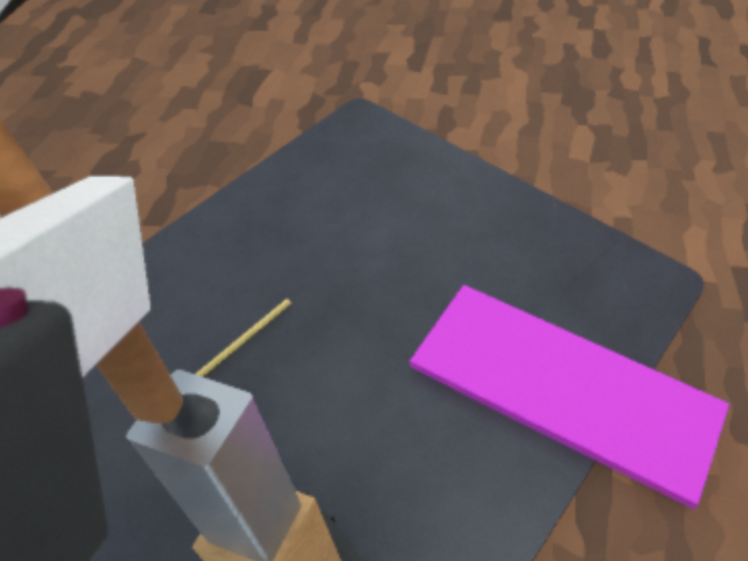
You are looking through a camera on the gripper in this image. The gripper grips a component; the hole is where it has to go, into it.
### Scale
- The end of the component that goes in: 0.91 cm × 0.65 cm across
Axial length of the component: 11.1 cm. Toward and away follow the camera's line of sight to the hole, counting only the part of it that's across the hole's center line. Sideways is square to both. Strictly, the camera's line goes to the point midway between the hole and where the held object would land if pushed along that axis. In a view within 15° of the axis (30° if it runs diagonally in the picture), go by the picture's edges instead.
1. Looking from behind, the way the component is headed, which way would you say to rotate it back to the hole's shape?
Clockwise.
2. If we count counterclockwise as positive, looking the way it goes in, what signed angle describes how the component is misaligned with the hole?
20°
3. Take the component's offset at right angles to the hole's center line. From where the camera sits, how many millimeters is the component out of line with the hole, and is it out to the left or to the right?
3.7 mm, to the left
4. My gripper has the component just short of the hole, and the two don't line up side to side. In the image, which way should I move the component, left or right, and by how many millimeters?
Right, 3.7 mm
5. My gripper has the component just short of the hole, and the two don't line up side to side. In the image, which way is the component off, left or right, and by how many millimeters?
Left, 3.7 mm
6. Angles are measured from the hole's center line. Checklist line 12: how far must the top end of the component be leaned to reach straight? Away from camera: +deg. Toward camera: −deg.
4°
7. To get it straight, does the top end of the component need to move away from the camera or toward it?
Away
